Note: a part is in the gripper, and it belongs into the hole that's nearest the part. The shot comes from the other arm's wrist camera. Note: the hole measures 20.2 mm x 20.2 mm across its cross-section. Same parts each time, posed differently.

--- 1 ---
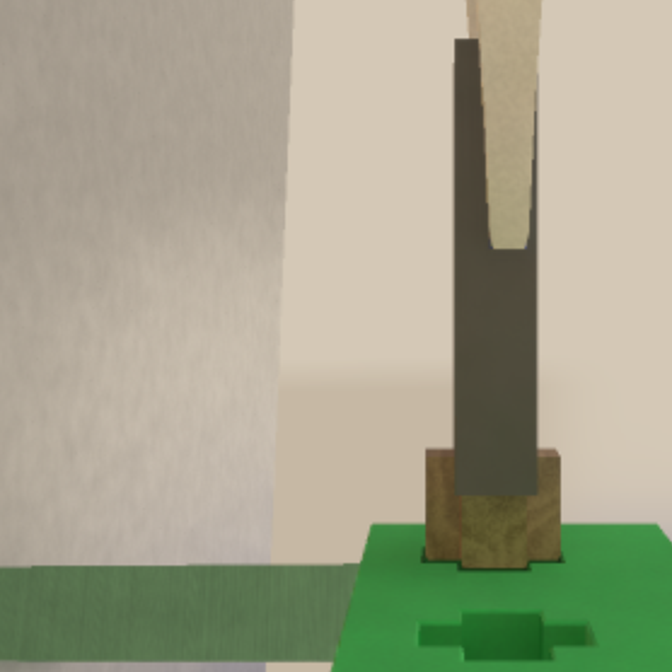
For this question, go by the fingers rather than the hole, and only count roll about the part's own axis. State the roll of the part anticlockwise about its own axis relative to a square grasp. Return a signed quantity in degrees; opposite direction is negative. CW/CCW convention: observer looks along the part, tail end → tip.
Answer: 0
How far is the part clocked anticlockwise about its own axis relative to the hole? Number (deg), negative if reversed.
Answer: 0
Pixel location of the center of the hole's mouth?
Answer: x=491, y=554

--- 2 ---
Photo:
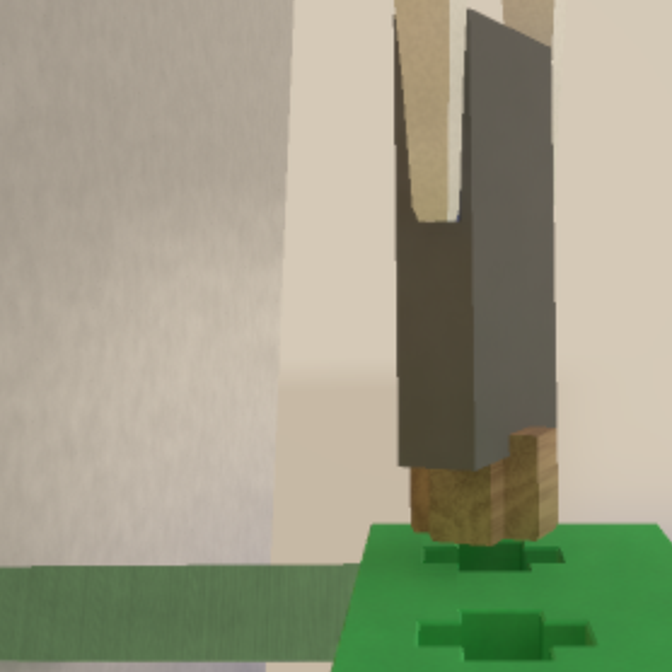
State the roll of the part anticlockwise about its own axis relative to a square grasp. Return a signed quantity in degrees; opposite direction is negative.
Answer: 0
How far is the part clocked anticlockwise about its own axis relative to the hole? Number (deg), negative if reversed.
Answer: -22
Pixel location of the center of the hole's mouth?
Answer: x=491, y=554
